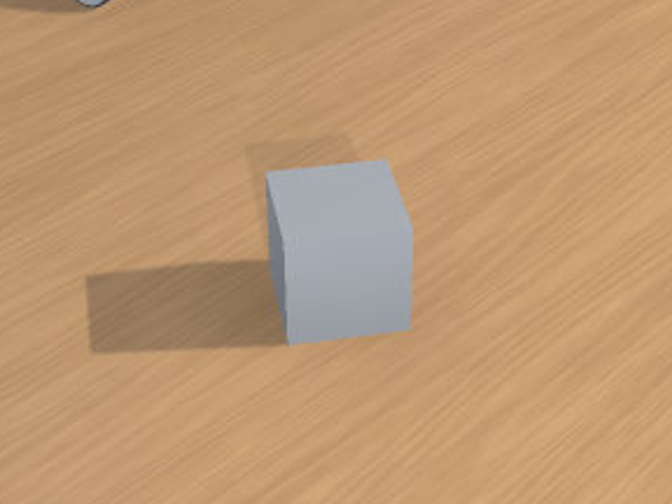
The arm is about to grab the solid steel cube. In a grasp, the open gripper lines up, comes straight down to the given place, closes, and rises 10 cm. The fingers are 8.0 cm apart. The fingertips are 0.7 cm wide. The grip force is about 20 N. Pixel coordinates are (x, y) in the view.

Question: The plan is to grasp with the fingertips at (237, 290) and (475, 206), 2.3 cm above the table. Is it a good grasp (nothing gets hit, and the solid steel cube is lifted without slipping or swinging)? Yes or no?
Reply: Yes
